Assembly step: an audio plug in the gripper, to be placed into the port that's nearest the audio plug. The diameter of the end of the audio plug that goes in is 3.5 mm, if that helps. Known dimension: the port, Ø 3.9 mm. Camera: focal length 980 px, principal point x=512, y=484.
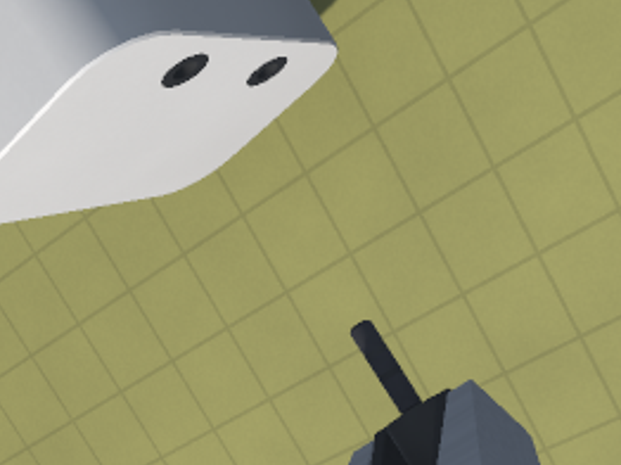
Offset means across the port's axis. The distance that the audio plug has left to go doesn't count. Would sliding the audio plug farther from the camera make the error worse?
No
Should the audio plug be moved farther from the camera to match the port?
Yes
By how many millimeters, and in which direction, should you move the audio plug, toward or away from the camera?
4.9 mm away from the camera
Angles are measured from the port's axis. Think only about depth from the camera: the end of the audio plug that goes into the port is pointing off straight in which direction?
Away from the camera
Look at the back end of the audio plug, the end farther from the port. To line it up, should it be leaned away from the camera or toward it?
Away
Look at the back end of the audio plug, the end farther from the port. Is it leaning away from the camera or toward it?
Toward it
